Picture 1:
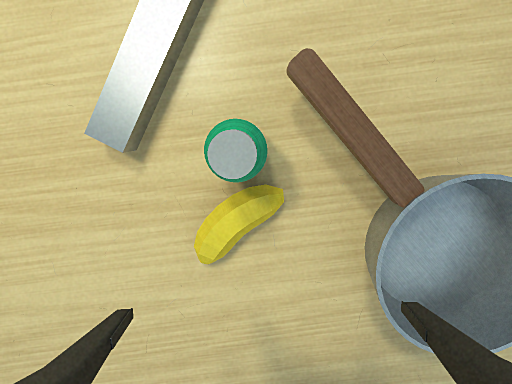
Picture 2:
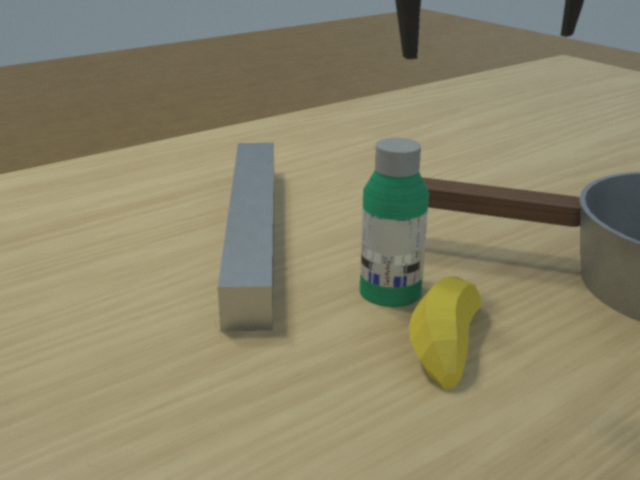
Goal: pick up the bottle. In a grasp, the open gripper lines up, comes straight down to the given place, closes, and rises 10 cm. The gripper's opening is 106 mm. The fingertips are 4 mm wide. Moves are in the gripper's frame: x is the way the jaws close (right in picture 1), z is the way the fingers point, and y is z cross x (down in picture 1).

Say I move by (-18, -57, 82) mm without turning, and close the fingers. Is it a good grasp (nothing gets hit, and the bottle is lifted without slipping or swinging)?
Yes

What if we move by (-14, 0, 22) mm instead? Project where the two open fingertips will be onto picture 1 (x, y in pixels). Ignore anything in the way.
(120, 287) and (350, 281)

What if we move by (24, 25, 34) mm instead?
(208, 320) and (416, 315)

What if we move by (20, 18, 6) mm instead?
(190, 341) and (440, 335)

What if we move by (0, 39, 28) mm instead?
(161, 354) and (373, 349)

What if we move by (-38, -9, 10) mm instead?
(51, 283) and (302, 276)

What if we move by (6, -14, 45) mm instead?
(173, 241) and (378, 236)

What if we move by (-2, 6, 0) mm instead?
(128, 327) and (393, 320)

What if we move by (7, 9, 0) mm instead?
(152, 331) and (417, 325)
